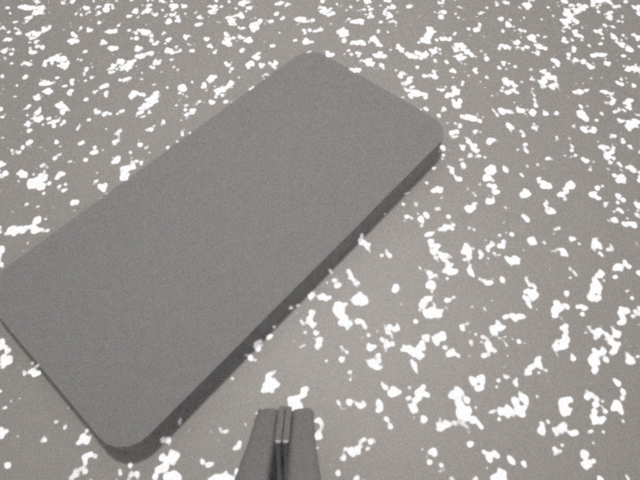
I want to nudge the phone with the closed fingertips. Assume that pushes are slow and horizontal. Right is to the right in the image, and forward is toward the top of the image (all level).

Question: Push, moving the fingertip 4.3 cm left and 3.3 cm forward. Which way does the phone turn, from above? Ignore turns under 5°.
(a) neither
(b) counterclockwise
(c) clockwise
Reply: c

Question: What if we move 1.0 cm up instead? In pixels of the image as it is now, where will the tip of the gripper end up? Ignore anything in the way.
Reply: (284, 418)
